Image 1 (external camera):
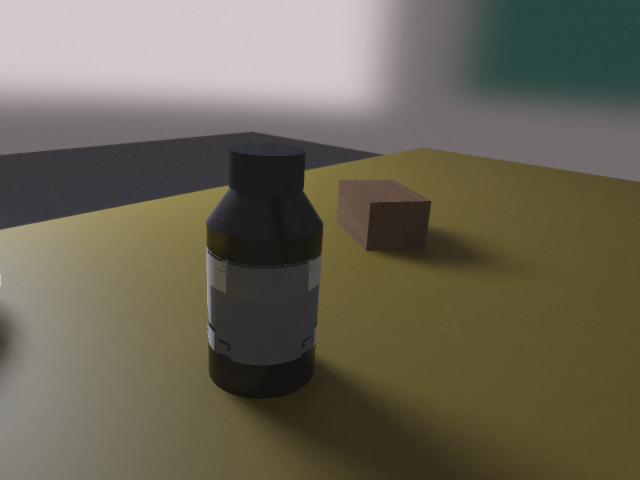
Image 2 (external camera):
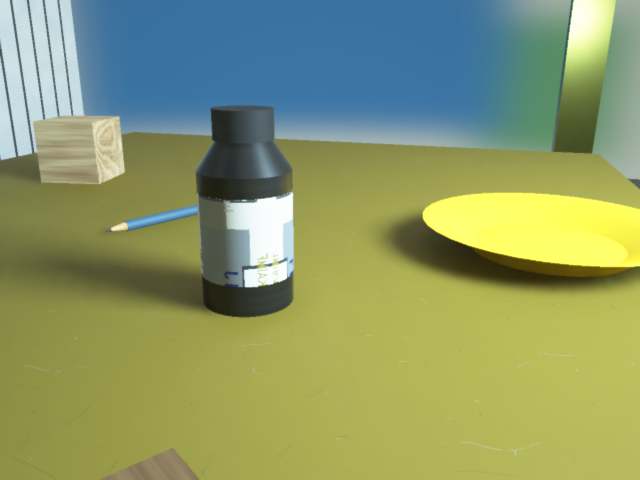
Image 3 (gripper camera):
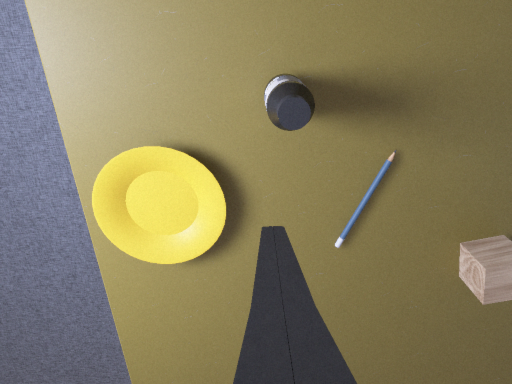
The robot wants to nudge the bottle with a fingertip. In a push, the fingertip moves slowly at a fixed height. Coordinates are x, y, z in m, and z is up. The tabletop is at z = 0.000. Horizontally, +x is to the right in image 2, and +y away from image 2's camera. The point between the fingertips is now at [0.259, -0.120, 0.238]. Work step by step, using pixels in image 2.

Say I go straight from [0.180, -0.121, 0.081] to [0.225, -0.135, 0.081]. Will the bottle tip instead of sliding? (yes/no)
Center of mass: [246, 219]
Path: [150, 127] to [241, 131]
The push is 0.081 m up, and the edge of the base is 0.022 m past the center of mass.
Tipping takes table friction over about 0.3, and most tables have more.
Answer: yes
